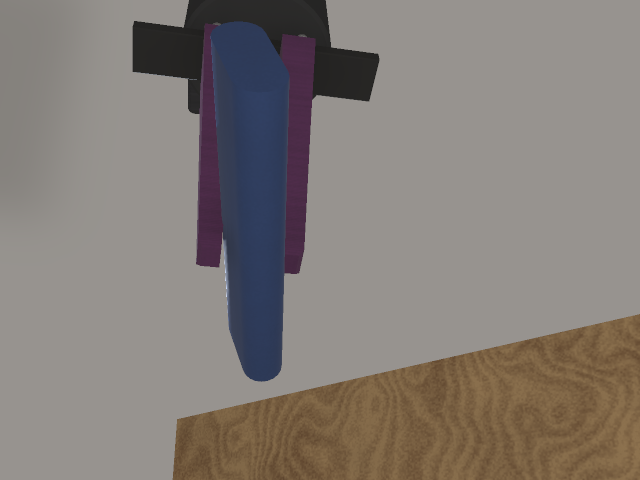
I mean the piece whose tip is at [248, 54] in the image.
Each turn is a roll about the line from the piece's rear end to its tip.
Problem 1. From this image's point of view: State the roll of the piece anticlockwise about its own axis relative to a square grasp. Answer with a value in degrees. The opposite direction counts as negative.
18.0
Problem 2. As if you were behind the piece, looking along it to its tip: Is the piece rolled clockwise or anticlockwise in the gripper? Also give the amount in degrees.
Clockwise, 18.0°
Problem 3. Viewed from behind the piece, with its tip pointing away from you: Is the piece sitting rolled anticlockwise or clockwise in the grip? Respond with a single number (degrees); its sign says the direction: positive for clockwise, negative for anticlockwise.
18.0
